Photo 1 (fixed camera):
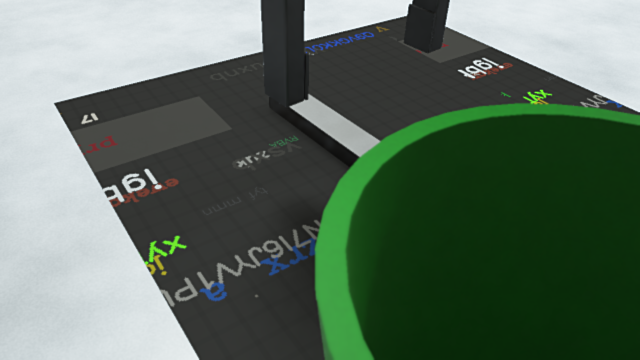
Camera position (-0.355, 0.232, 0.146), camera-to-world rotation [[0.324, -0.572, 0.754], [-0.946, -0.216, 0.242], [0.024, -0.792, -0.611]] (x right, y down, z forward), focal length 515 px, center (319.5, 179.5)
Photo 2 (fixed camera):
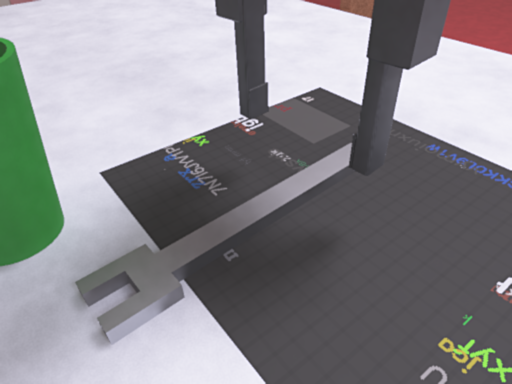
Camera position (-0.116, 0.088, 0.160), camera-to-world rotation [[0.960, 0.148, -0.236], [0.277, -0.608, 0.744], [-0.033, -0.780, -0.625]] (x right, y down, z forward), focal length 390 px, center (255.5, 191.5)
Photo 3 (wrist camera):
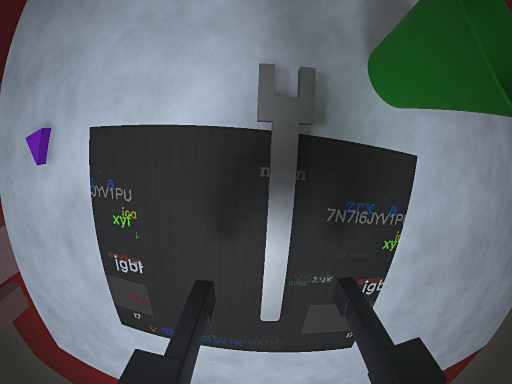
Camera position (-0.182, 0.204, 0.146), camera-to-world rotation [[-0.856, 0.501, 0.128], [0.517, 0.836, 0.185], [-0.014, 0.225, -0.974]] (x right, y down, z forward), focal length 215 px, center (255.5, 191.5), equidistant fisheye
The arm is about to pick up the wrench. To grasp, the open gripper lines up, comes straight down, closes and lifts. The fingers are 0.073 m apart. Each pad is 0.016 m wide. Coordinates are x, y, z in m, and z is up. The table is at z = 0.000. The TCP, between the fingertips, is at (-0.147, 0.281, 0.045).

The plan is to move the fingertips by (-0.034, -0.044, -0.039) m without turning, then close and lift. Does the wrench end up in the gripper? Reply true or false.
true

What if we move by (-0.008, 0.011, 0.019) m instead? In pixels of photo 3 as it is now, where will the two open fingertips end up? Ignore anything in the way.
(232, 321) and (362, 312)

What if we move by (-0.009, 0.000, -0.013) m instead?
(229, 273) and (341, 270)

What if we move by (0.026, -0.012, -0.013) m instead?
(178, 279) and (286, 283)
